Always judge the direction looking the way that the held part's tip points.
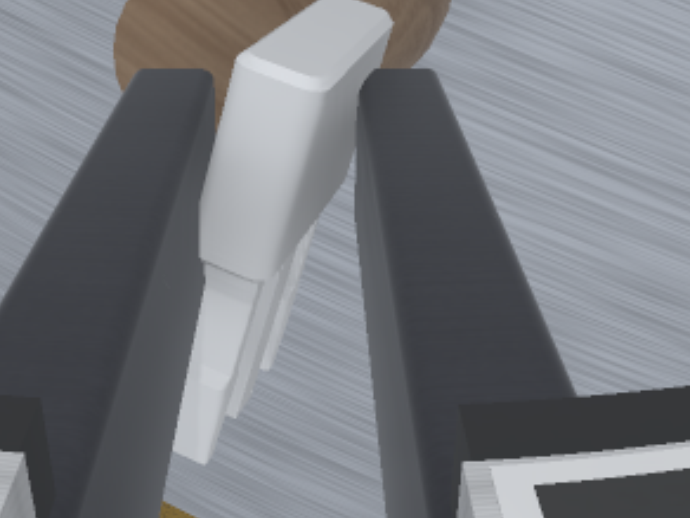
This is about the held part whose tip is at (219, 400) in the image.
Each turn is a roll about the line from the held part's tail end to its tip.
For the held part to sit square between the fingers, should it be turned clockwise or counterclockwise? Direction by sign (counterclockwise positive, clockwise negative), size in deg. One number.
18
